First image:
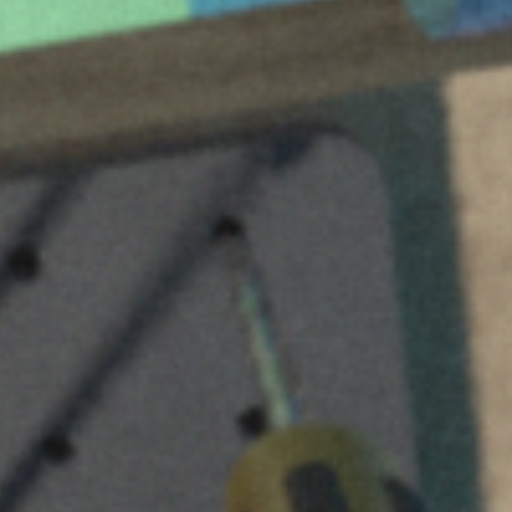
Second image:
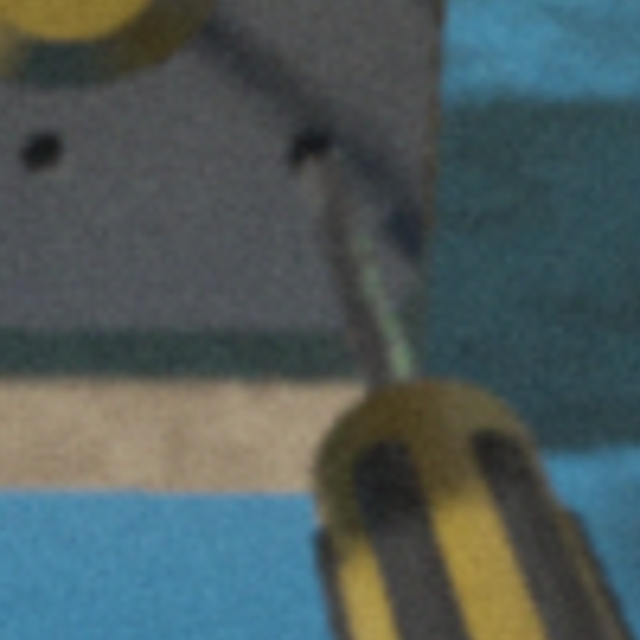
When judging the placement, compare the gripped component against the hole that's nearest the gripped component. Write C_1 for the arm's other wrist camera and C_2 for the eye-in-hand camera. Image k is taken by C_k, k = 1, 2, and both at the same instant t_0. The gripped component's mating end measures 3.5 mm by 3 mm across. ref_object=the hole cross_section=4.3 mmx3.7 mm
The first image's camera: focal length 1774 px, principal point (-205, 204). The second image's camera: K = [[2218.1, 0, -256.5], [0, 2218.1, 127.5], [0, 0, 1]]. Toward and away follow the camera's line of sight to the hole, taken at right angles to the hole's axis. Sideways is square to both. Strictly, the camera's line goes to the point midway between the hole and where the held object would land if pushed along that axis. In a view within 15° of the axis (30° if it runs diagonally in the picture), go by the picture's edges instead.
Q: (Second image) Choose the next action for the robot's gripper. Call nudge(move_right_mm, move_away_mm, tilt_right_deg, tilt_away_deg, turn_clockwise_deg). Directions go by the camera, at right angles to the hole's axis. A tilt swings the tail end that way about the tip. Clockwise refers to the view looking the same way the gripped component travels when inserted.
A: nudge(-0.1, 0.1, 0, 0, 0)
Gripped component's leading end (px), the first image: (233, 249)
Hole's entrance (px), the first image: (230, 233)
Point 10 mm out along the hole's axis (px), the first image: (242, 269)
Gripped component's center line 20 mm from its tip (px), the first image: (259, 328)
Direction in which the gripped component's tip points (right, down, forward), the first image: [0.12, -0.34, 0.93]
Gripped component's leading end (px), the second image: (320, 173)
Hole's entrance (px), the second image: (312, 155)
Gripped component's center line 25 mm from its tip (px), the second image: (362, 297)
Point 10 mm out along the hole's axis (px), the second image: (328, 199)
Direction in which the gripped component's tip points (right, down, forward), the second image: [0.13, -0.33, 0.94]
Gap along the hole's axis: 5 mm
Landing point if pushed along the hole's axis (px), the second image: (313, 153)
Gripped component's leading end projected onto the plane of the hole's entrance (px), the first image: (228, 233)
